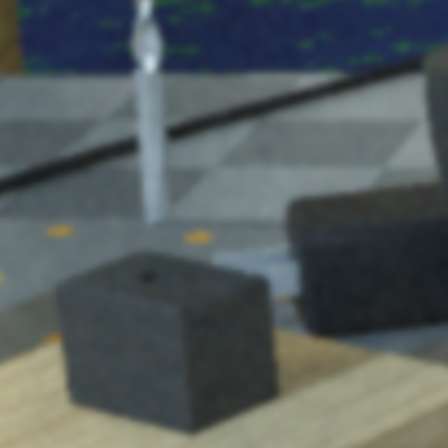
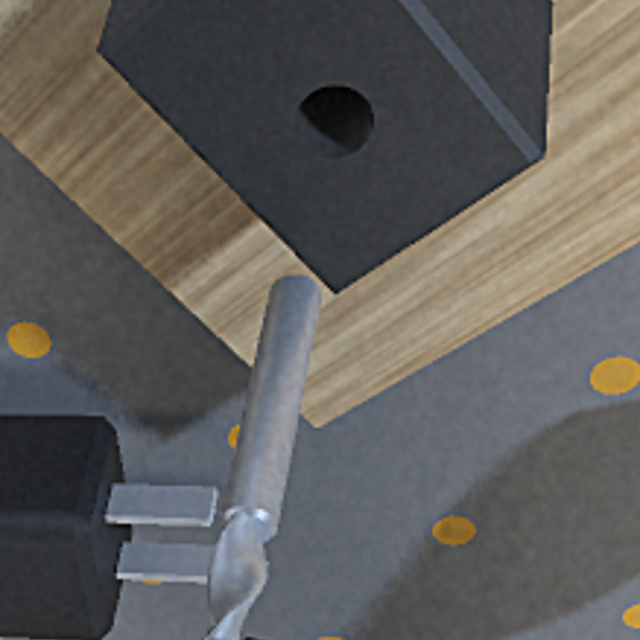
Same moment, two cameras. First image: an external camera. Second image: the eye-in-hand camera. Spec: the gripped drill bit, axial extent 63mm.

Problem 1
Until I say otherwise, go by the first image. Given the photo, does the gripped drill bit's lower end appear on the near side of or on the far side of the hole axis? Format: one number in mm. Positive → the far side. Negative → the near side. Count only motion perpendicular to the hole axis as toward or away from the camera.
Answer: 12.1
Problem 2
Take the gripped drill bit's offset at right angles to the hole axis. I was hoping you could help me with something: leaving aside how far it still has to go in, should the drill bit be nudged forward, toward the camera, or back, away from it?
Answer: forward
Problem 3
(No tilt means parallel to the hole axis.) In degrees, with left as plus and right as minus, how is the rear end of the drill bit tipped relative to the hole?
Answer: -2°
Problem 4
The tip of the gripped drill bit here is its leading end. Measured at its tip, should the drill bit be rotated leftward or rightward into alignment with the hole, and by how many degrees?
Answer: Rightward, 2°
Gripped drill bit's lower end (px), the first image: (158, 220)
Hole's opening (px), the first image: (154, 276)
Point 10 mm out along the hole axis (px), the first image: (149, 223)
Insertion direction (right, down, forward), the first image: [0.06, 0.96, 0.28]
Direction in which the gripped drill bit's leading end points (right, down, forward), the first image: [0.04, 0.97, 0.26]
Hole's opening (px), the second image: (333, 122)
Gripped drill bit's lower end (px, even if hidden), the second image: (296, 292)
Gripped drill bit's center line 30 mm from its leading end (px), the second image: (244, 545)
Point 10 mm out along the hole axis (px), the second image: (321, 197)
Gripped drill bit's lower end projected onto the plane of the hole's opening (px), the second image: (304, 243)
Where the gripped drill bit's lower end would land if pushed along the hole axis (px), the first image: (162, 255)
